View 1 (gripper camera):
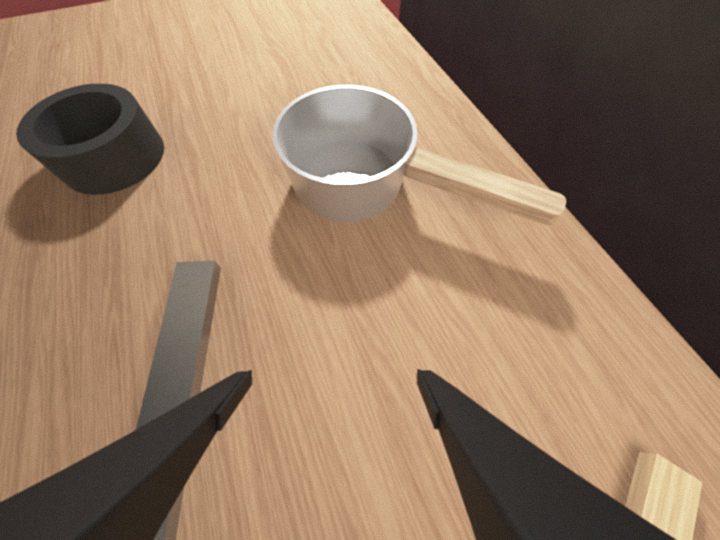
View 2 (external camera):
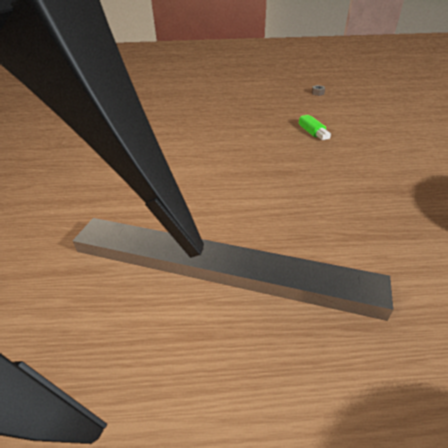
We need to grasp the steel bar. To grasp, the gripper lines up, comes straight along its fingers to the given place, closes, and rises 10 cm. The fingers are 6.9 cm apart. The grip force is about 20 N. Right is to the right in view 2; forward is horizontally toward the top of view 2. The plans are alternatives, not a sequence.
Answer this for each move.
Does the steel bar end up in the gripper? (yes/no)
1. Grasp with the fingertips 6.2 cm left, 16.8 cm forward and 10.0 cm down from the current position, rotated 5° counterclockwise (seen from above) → no
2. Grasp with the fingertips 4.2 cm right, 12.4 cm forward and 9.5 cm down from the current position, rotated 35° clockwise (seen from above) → no
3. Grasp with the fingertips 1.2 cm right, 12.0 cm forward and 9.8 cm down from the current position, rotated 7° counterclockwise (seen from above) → yes
